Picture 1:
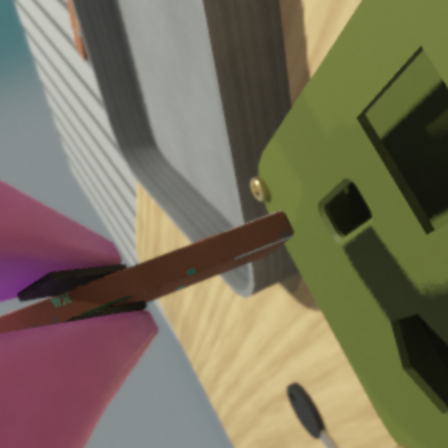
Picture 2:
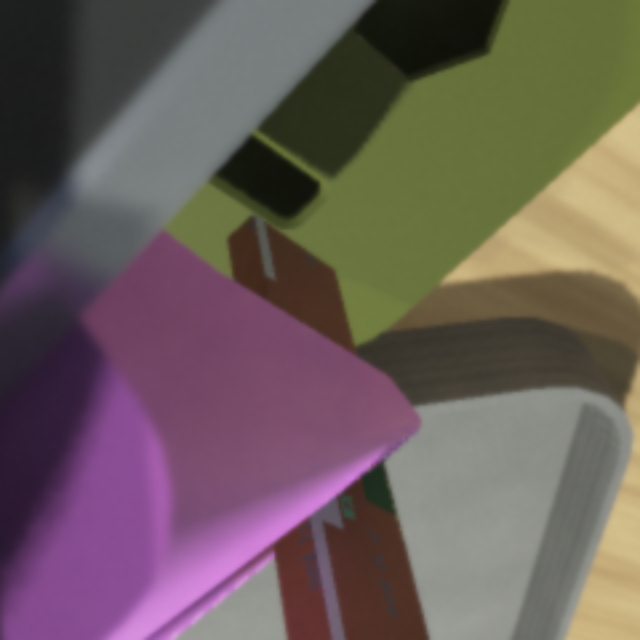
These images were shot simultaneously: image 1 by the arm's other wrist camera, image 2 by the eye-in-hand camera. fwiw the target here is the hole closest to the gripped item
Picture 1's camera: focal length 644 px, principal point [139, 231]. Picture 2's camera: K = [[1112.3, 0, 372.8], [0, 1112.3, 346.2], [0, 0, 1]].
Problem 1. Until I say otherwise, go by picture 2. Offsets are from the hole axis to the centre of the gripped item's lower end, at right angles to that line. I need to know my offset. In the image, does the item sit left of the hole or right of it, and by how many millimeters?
Left of it, 1.0 mm

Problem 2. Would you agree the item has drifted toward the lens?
No

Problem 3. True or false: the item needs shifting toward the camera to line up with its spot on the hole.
True

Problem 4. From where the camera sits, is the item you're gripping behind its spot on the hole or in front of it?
Behind

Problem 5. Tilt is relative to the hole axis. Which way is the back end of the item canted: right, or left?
It's canted left.
